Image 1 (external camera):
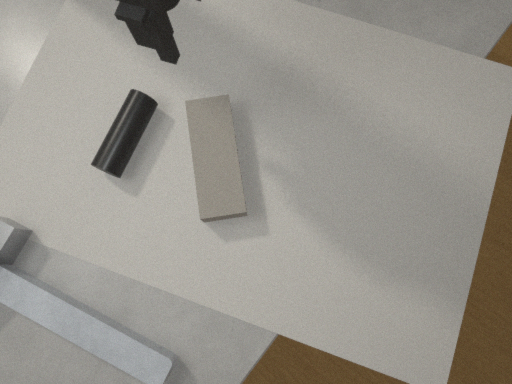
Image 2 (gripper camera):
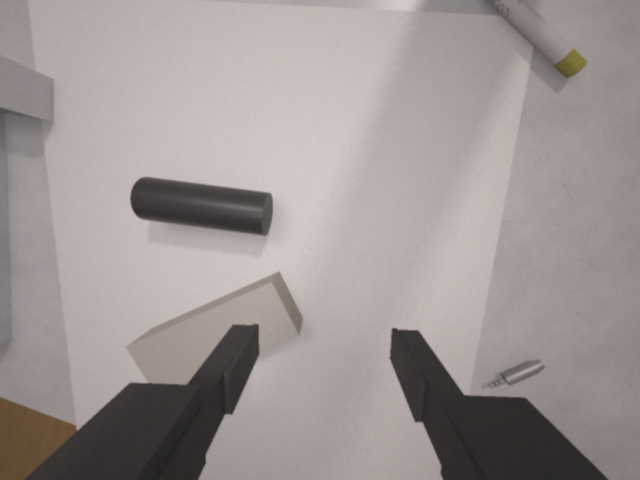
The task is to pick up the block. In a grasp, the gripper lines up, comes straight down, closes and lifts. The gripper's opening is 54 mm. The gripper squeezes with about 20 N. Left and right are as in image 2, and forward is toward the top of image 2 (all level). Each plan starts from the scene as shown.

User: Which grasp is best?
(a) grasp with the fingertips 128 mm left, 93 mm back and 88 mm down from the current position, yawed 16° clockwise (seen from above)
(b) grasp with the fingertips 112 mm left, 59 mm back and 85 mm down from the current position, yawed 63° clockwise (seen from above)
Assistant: (b)

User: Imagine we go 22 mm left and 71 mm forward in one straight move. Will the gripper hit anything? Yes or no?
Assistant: No

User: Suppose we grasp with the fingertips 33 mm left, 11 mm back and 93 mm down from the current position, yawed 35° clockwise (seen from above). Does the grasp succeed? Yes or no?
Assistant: No

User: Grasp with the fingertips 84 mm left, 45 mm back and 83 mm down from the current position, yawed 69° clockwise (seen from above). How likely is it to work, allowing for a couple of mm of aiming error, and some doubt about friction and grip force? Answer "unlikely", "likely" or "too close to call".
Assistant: likely

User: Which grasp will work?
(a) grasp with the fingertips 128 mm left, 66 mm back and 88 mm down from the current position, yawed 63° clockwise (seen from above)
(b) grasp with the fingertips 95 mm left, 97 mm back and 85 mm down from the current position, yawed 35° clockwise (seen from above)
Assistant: (a)

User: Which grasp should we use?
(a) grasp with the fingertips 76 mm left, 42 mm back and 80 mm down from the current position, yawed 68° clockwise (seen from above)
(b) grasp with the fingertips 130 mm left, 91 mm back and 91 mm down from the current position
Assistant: (a)

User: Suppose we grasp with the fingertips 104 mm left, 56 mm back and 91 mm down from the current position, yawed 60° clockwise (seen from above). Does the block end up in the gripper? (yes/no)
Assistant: yes
